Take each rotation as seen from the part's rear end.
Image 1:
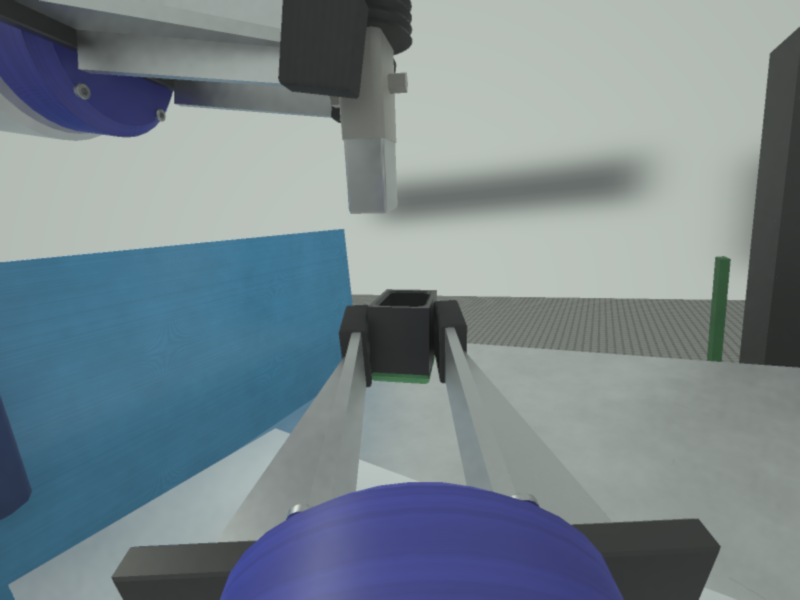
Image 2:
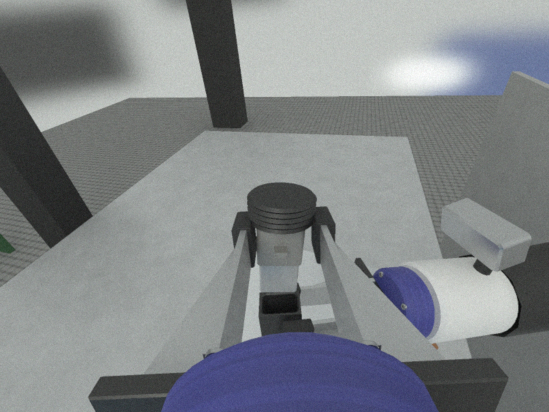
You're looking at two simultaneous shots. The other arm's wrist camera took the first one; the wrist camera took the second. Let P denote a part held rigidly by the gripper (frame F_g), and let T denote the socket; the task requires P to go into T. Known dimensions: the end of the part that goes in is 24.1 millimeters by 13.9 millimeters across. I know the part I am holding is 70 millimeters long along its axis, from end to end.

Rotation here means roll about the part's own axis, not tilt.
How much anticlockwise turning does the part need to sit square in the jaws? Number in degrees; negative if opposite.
-1
